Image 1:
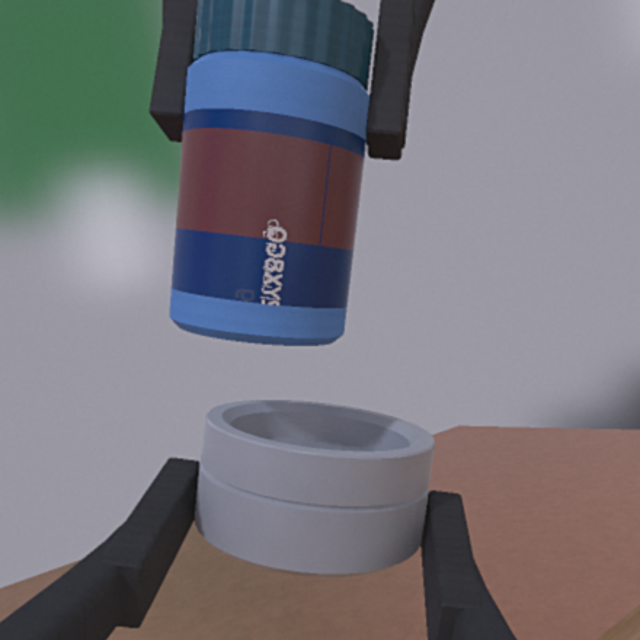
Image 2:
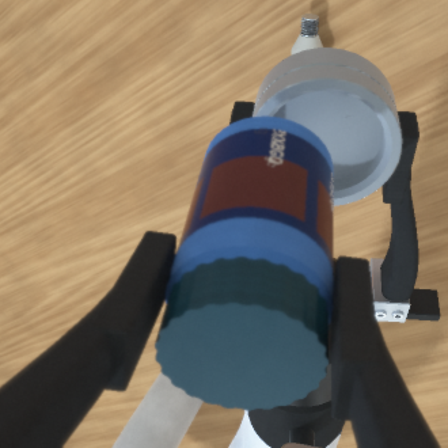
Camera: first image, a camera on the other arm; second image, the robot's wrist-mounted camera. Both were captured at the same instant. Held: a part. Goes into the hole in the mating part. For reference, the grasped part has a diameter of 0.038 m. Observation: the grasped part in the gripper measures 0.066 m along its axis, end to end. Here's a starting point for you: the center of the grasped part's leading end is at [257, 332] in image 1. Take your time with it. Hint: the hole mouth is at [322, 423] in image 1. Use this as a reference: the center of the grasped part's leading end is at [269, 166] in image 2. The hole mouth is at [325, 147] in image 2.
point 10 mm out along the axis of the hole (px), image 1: [327, 378]
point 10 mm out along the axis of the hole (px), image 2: [325, 165]
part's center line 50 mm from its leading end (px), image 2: [250, 299]
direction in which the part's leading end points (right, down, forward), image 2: [0.04, -0.56, 0.83]
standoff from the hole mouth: 17.7 mm
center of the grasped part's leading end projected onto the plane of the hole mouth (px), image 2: [273, 134]
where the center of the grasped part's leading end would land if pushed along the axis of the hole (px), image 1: [249, 410]
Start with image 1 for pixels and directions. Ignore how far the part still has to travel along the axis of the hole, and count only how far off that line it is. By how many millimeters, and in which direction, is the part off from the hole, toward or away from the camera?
5.5 mm away from the camera
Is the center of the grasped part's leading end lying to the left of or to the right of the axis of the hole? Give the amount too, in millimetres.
left, 16.3 mm
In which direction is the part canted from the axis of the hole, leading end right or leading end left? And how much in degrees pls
right, 1 degree
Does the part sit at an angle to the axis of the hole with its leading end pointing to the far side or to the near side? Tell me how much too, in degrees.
far side, 2 degrees
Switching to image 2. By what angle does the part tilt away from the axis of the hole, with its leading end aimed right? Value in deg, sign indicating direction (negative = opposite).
0
